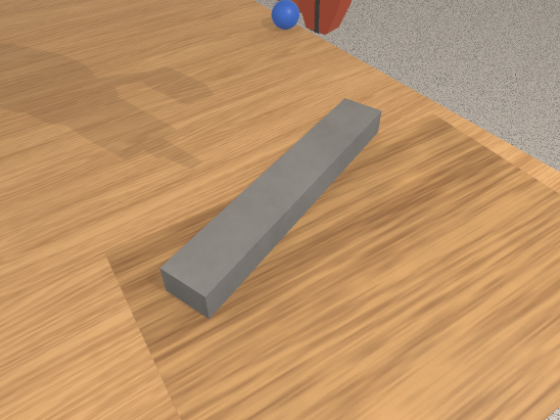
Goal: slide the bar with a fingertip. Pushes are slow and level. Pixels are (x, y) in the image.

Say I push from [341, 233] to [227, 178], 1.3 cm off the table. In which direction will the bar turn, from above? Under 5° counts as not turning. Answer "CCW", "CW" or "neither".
CW
